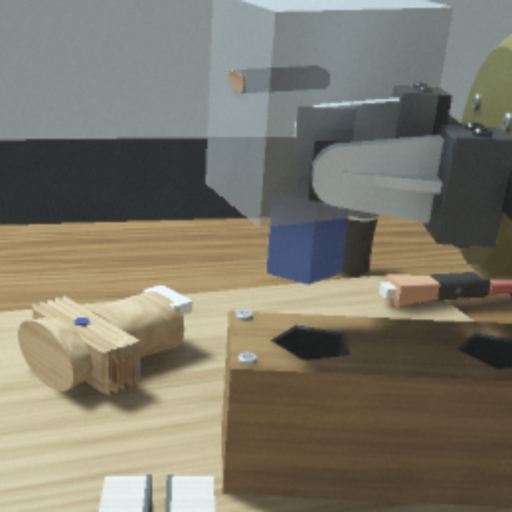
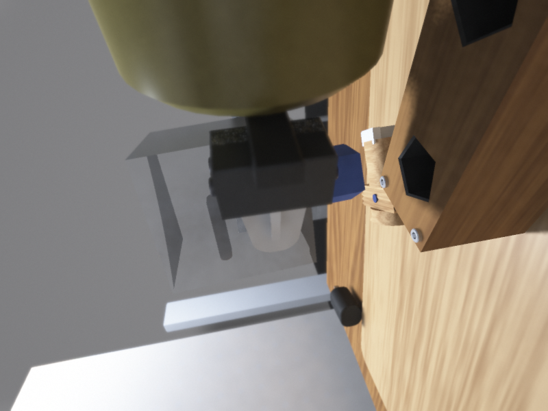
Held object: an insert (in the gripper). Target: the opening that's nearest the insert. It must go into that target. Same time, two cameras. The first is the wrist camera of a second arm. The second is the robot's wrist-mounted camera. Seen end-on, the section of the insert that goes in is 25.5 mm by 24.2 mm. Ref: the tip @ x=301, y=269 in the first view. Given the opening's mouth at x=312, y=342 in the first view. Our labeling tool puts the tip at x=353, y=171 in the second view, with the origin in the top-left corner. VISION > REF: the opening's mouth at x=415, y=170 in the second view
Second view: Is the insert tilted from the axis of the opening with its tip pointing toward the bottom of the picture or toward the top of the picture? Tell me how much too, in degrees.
up, 2°
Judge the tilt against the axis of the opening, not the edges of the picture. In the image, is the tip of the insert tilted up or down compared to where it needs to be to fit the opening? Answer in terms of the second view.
up
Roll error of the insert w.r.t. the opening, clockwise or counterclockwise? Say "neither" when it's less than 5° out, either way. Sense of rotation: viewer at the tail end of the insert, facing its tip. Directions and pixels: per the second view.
counterclockwise
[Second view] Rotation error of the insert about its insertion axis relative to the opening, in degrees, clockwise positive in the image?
-22
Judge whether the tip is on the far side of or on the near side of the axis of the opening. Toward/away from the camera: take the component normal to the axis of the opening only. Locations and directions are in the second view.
far side
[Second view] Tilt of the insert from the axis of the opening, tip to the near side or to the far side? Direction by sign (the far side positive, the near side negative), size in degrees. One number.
1
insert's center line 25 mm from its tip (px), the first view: x=309, y=197
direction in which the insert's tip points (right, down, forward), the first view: [-0.03, 0.86, 0.52]
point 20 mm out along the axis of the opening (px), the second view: x=368, y=178
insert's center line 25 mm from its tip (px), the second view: x=298, y=182
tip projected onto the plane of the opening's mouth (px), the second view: x=401, y=163
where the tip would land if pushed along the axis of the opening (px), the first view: x=295, y=328
